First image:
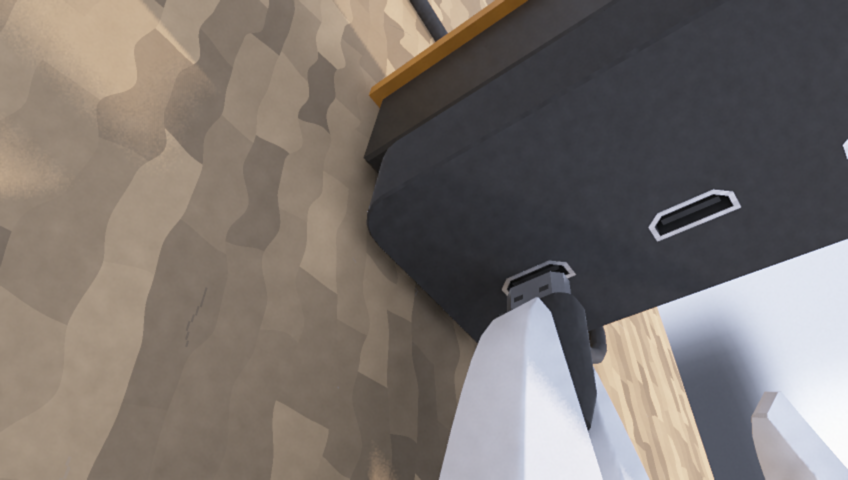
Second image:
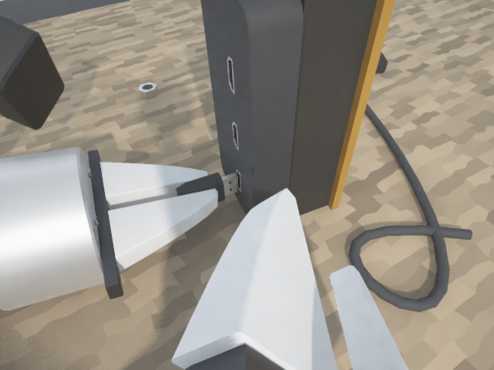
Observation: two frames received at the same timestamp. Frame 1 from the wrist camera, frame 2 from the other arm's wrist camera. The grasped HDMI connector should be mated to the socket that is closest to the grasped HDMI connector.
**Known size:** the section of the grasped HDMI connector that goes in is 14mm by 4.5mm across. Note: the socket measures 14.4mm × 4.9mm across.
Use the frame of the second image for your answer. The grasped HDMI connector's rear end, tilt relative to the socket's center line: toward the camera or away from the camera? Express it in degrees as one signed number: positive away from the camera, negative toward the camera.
0

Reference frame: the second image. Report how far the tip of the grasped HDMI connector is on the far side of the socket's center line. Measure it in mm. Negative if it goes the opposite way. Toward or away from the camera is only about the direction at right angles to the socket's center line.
+0.1

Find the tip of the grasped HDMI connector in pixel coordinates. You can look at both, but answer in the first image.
[535, 285]

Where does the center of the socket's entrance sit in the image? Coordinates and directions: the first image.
[535, 278]

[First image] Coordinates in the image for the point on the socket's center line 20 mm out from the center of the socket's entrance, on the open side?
[539, 350]

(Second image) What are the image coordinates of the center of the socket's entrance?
[238, 180]

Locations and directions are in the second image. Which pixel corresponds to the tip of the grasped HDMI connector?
[235, 181]

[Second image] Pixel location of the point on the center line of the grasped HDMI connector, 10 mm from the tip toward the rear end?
[220, 186]

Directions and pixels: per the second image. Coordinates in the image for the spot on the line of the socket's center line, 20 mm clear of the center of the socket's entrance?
[207, 190]

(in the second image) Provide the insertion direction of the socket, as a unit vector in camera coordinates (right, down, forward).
[0.92, -0.31, 0.24]

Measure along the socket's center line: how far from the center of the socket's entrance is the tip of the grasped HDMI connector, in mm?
2.0 mm

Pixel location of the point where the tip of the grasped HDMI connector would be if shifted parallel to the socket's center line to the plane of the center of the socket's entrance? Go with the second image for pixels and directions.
[238, 180]

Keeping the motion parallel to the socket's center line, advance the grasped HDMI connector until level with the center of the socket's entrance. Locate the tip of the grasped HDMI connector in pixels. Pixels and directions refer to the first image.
[534, 279]
